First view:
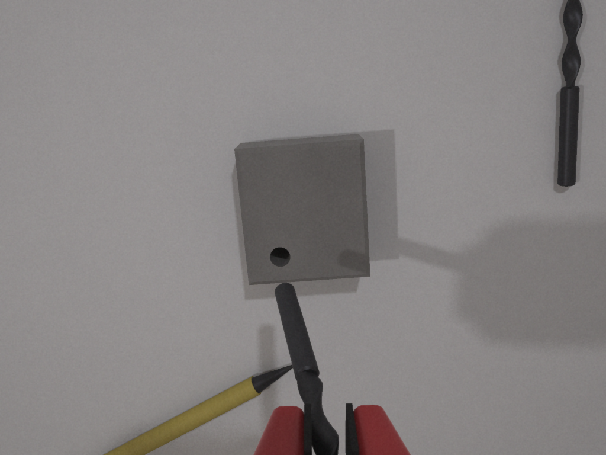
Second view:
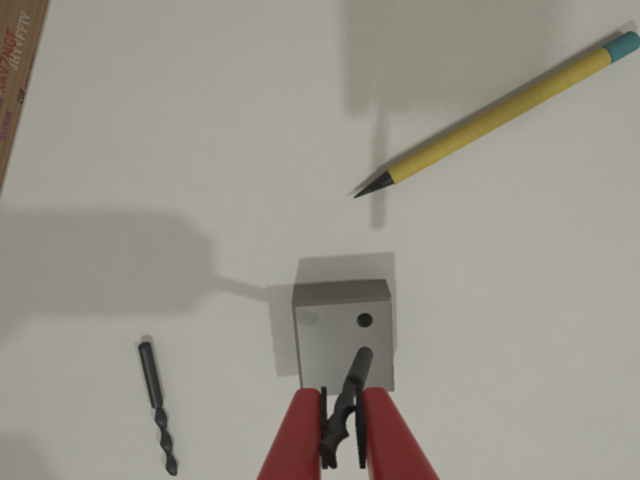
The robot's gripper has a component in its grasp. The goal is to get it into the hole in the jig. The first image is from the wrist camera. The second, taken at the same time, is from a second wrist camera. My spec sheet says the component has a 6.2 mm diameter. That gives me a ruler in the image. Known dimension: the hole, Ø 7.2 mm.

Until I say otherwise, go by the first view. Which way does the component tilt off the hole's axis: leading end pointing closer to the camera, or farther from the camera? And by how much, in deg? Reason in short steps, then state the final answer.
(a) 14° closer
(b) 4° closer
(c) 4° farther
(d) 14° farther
Leading end at [284, 289]
50 mm back along its center line: [320, 422]
If it were straight, that would be at [275, 374]
The difference has a component of 49.7 px farther from the camera
At about 4.05 px/mm, that's 49.7 / 4.05 = 12.3 mm
Its tail end leans asin(12.3 / 50) = 14° that way, so its leading end points closer to the camera
So: a
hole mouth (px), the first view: [280, 257]
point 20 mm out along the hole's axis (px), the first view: [277, 276]
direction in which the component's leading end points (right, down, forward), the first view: [-0.19, -0.50, 0.84]
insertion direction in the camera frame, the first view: [0.00, -0.25, 0.97]
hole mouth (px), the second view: [364, 320]
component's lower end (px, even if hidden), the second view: [365, 354]
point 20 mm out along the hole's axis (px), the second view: [369, 343]
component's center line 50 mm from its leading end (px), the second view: [347, 403]
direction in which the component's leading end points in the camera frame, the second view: [0.20, -0.02, 0.98]
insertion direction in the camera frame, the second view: [0.00, -0.30, 0.96]
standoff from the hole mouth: 29.5 mm
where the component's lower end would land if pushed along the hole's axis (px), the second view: [359, 318]
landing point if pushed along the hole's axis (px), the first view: [287, 259]

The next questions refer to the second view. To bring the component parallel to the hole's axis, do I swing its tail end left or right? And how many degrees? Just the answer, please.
right, 8°

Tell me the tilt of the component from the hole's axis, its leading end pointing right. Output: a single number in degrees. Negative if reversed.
8

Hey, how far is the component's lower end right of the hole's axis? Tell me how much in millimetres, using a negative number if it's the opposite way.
-2.3
